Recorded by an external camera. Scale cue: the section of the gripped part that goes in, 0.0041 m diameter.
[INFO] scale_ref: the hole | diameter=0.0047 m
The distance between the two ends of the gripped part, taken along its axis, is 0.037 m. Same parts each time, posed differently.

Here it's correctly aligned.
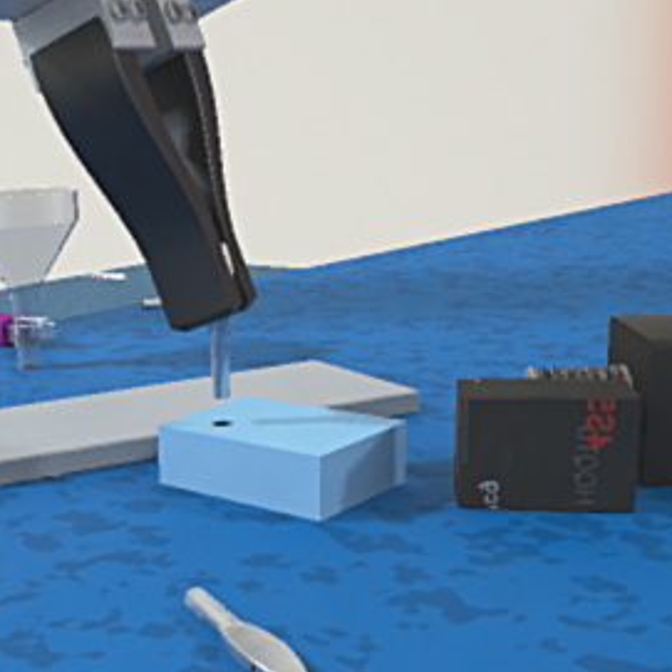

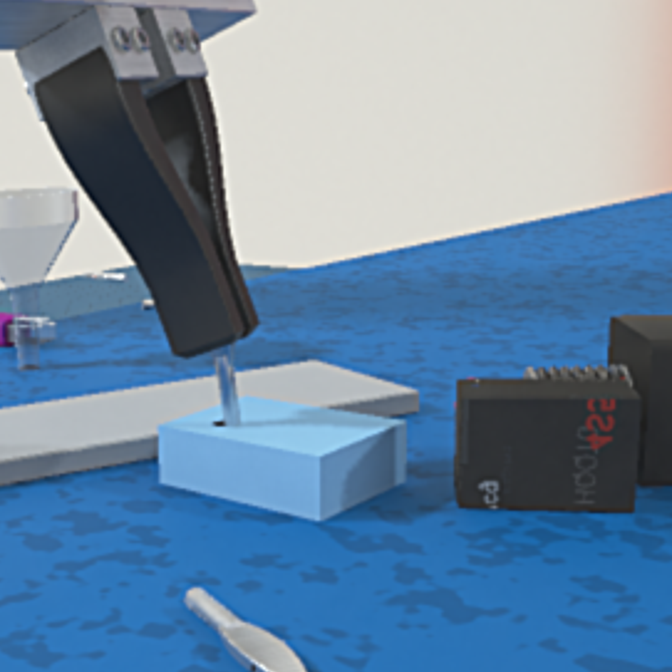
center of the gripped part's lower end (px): (232, 423)
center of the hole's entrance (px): (222, 423)

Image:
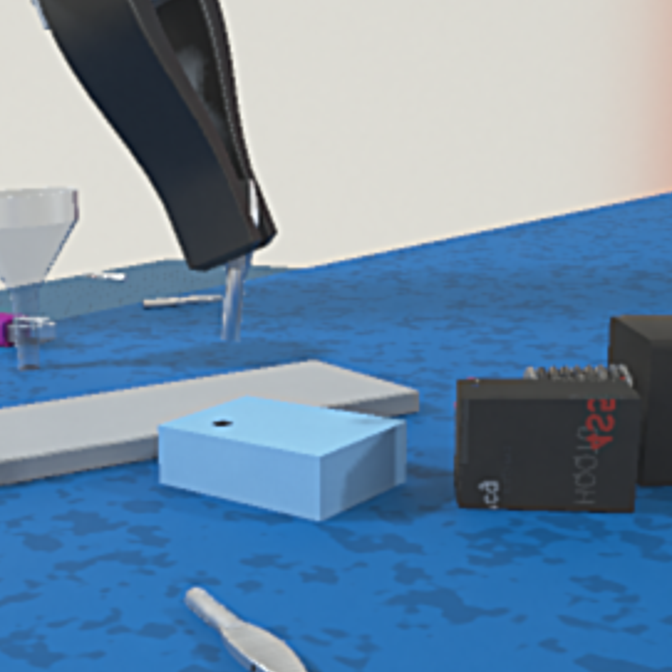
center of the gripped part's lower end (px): (230, 339)
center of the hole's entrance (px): (222, 423)

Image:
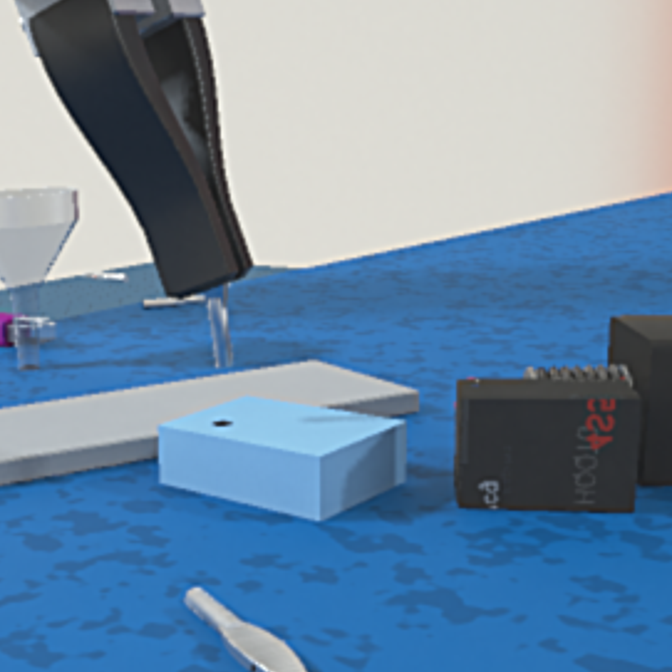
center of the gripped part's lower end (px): (225, 366)
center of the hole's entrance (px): (222, 423)

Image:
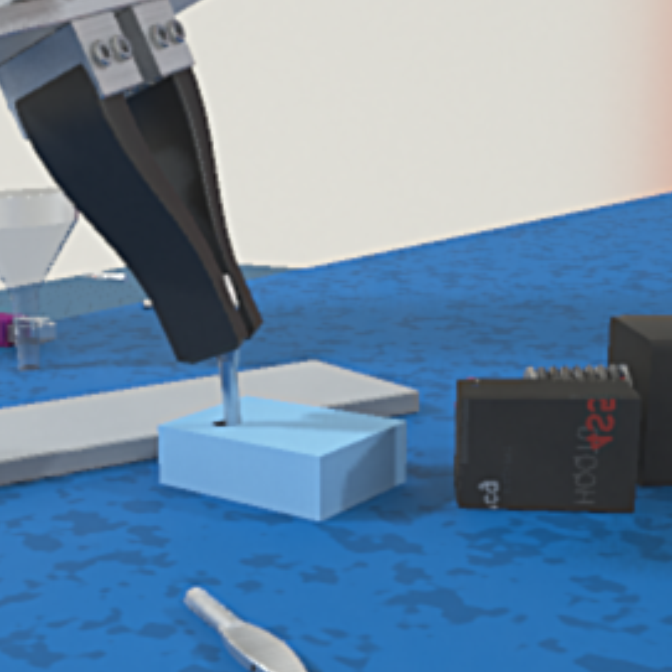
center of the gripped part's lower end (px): (233, 422)
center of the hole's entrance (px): (222, 423)

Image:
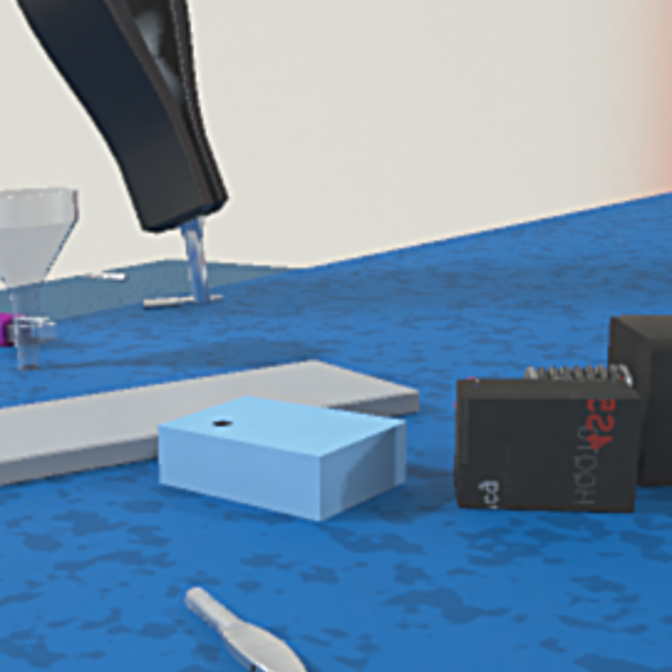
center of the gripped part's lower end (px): (202, 300)
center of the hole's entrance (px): (222, 423)

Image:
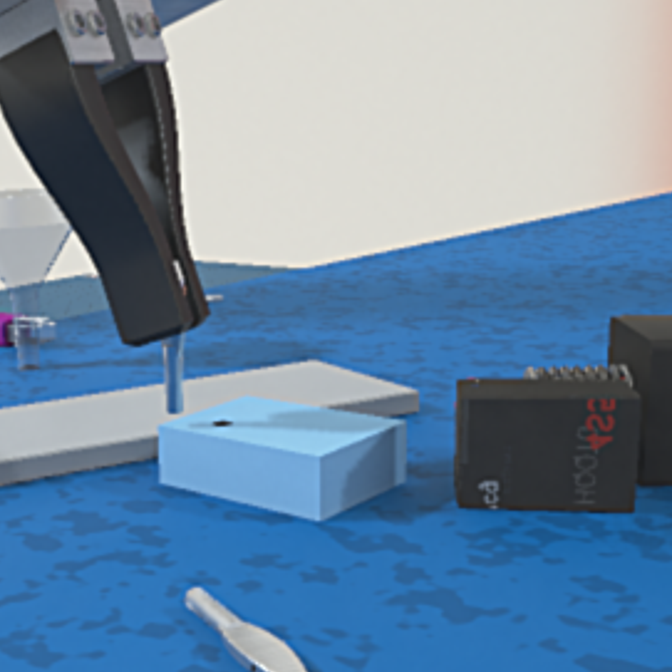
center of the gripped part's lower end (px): (174, 411)
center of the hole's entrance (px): (222, 423)

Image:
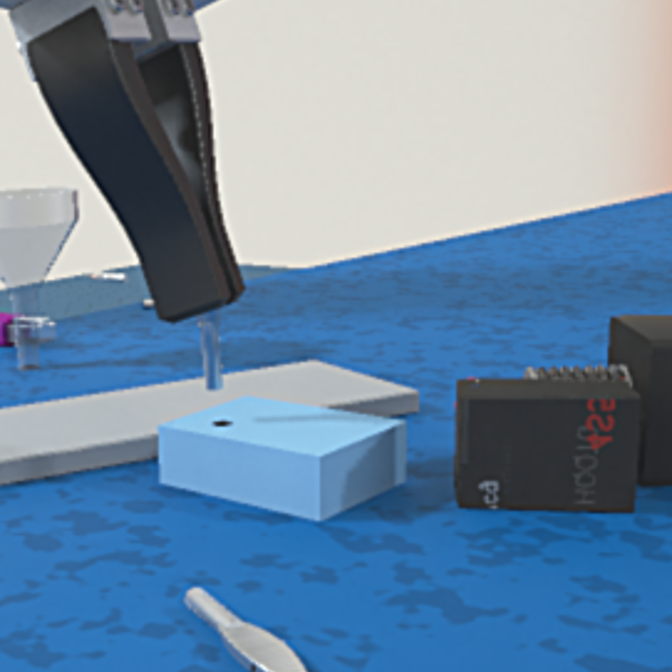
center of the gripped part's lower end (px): (214, 388)
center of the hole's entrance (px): (222, 423)
